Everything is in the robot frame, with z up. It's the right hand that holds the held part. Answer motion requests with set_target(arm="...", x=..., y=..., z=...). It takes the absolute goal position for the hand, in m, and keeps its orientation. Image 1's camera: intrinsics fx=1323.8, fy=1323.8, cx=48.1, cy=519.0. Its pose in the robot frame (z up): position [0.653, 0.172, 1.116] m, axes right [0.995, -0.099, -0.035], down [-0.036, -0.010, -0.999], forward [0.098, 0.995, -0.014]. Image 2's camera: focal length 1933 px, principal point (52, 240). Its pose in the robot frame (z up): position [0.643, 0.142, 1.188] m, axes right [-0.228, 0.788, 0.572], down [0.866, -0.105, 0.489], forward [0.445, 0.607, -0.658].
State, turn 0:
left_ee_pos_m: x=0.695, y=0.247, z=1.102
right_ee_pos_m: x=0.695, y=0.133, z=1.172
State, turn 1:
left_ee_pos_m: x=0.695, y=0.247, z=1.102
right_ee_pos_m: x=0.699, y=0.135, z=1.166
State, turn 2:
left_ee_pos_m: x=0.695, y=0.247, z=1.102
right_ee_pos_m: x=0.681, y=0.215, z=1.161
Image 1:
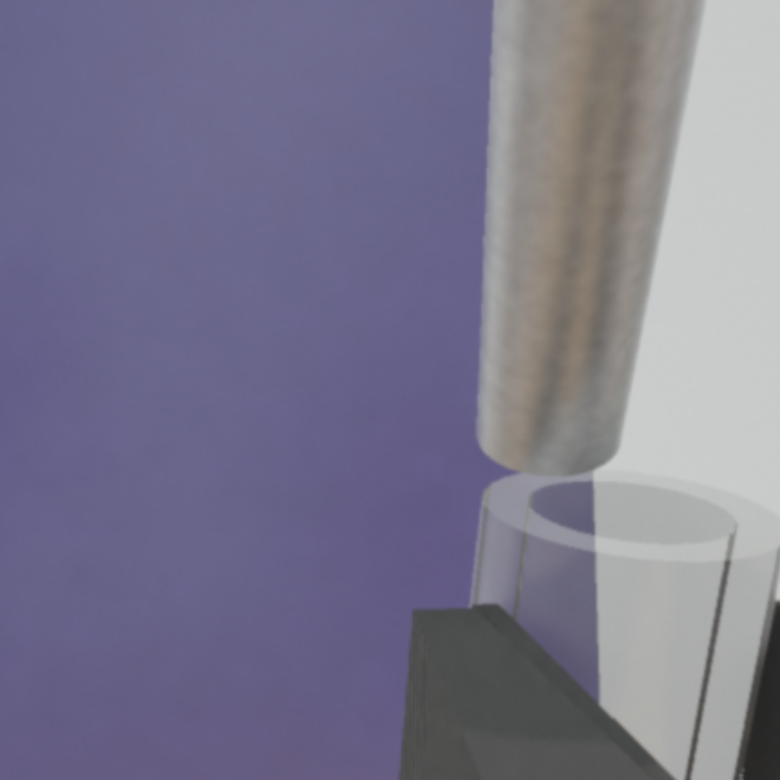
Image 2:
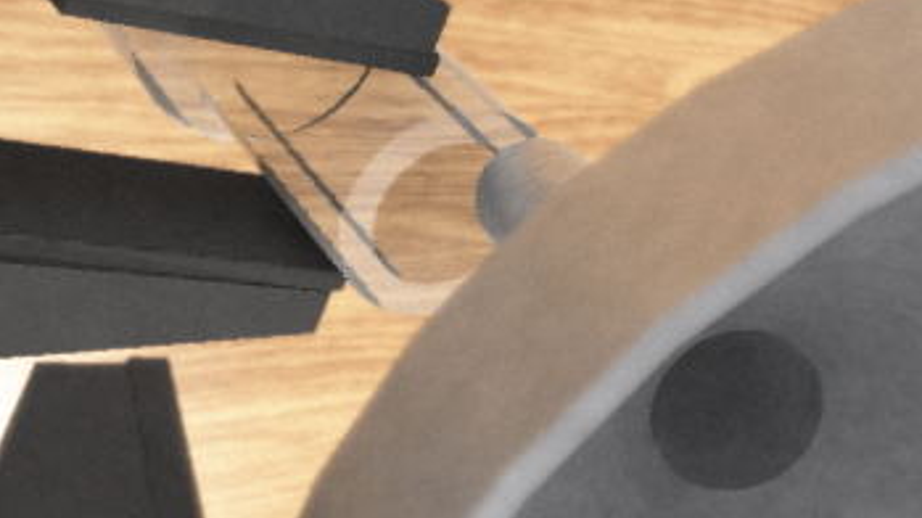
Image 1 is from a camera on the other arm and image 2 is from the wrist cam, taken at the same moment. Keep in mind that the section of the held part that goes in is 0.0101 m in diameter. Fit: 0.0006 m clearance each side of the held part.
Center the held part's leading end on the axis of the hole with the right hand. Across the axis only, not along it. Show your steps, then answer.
Now at x=0.681, y=0.215, z=1.161
Move by x=0.004, y=-0.003, z=-0.001
x: 0.681 + 0.004 = 0.685
y: 0.215 - 0.003 = 0.212
z: 1.161 - 0.001 = 1.160
So: set_target(arm="right", x=0.685, y=0.212, z=1.160)

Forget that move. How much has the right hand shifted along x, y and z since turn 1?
x=-0.018, y=0.080, z=-0.005
